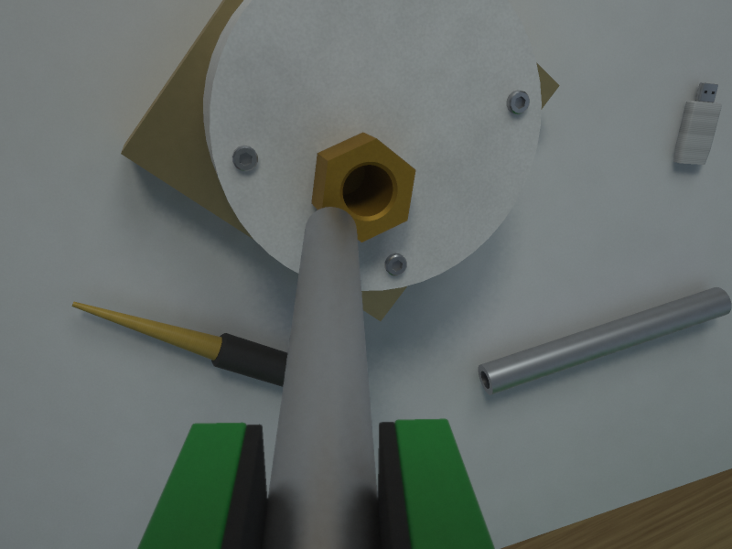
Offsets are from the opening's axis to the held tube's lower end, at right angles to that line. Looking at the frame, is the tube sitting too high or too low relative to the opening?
Too low
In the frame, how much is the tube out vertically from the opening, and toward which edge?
8.2 mm, toward the bottom edge
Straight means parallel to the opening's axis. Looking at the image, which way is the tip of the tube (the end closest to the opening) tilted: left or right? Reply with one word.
right
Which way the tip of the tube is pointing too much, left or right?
It points too much to the right.
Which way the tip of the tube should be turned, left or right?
It should be turned to the left.
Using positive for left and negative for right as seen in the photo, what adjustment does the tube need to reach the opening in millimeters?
-11.5 mm
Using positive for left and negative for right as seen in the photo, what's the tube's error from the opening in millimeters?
+11.5 mm
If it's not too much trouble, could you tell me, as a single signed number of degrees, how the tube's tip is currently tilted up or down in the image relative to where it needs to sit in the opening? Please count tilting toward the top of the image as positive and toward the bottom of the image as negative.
+4°
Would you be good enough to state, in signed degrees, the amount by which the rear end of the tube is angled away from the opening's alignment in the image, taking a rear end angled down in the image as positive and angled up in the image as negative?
+4°
